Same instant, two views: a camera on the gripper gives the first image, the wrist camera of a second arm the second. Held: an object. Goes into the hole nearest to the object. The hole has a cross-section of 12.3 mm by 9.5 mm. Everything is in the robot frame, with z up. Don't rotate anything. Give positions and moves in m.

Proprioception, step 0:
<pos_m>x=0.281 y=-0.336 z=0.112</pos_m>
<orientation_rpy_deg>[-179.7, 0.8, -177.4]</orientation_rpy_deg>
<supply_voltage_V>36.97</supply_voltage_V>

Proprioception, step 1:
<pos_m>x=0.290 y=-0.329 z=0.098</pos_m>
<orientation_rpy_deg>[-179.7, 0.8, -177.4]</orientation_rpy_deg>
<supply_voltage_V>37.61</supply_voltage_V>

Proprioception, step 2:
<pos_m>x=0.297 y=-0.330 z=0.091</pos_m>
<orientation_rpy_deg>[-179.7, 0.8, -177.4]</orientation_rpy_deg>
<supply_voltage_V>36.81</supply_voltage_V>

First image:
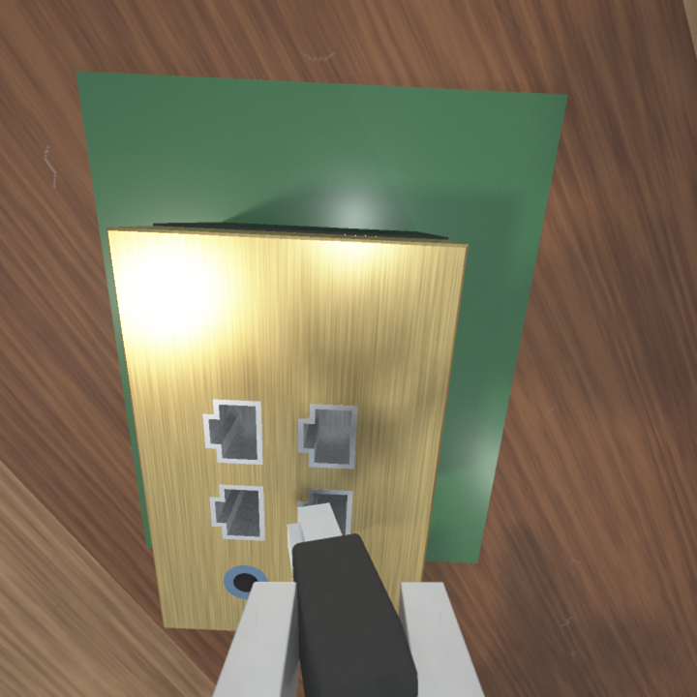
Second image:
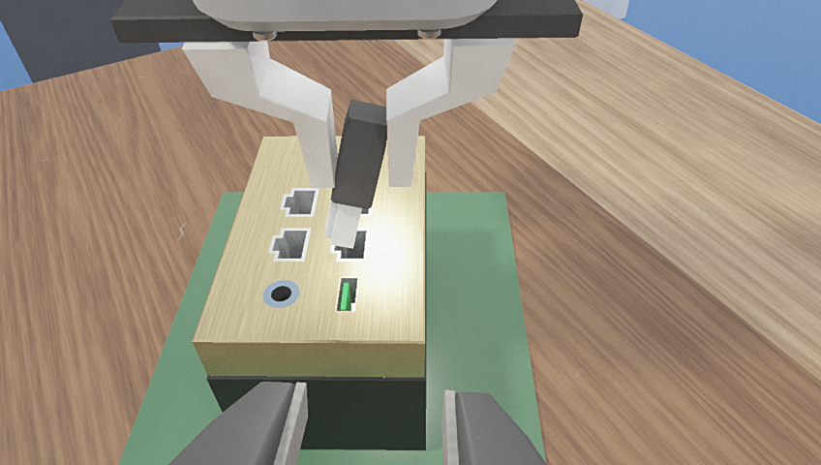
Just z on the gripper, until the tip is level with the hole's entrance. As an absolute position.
x=0.297 y=-0.330 z=0.087
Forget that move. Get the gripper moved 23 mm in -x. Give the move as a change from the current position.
x=-0.023 y=0.000 z=0.000
